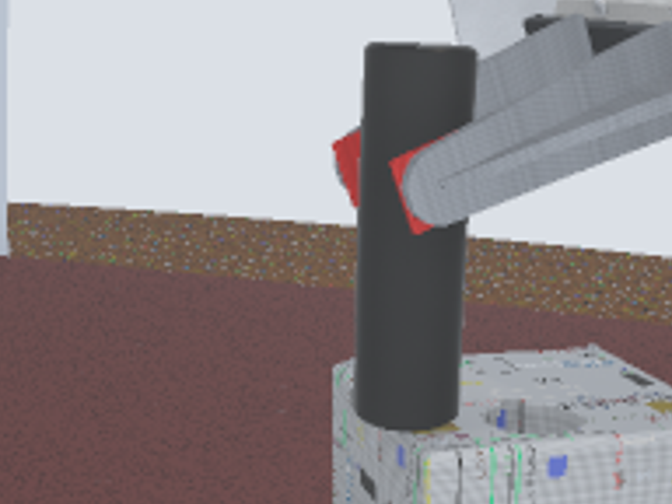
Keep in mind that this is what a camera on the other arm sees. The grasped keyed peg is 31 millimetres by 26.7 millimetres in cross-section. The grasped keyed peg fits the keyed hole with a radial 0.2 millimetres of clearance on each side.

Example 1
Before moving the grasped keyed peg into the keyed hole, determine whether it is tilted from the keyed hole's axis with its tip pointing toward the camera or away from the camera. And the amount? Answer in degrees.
Away, 3 degrees

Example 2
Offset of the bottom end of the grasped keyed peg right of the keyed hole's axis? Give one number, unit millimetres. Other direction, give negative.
-32.7

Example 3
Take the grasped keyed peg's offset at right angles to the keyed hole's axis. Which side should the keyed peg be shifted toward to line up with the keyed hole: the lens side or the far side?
the far side

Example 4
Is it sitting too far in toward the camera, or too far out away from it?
Too far in toward the camera

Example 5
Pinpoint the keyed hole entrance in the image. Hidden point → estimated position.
x=533, y=417

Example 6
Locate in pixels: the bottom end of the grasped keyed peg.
x=406, y=414

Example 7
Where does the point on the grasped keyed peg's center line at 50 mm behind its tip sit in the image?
x=412, y=218

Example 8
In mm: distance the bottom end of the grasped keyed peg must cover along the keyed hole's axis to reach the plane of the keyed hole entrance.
2.6 mm

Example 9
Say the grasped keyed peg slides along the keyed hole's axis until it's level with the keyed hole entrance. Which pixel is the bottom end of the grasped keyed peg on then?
x=406, y=423

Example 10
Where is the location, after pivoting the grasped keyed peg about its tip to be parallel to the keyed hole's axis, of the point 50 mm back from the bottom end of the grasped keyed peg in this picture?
x=413, y=216
